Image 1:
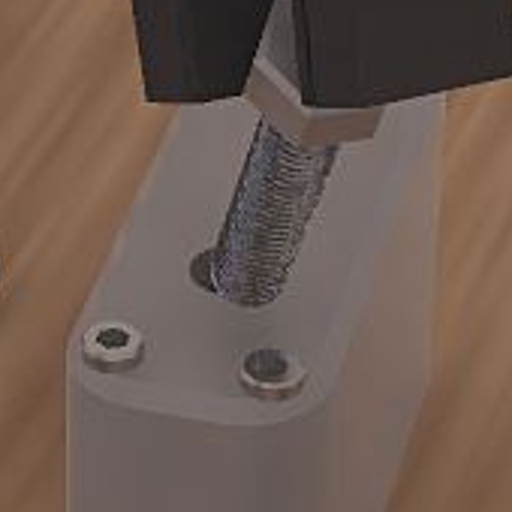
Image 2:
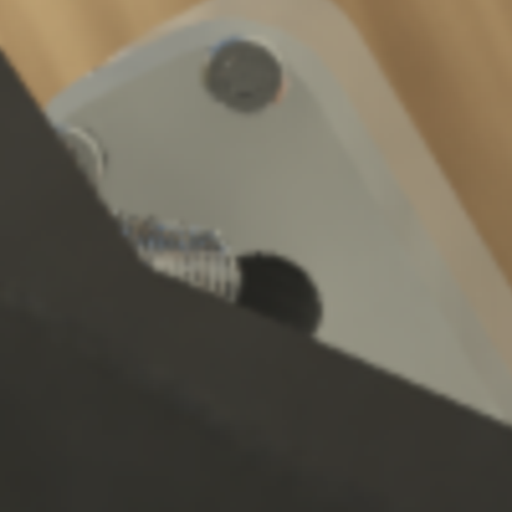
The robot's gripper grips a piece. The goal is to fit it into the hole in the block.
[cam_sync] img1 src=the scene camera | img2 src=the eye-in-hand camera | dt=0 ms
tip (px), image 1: (247, 273)
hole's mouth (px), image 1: (230, 270)
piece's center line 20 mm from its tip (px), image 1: (278, 189)
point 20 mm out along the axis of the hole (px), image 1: (235, 108)
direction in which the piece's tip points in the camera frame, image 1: [-0.10, 0.45, 0.89]
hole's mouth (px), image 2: (264, 305)
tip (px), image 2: (196, 277)
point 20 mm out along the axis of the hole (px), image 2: (238, 388)
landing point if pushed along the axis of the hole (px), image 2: (202, 266)
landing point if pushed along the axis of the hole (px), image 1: (246, 301)
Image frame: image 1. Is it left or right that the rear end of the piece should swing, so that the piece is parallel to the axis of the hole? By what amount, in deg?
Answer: 8° left
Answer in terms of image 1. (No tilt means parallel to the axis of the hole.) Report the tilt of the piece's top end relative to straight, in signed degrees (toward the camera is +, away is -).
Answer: +29°
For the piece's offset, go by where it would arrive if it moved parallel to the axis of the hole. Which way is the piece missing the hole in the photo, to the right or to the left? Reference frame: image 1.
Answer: It's missing it to the right.
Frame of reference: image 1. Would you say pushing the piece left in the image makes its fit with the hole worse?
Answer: No
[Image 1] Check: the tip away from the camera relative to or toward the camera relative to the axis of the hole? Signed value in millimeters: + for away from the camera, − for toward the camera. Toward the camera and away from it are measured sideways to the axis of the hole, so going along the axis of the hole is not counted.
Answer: -5
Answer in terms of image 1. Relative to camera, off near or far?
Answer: Near
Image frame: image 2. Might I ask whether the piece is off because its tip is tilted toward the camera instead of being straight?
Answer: No
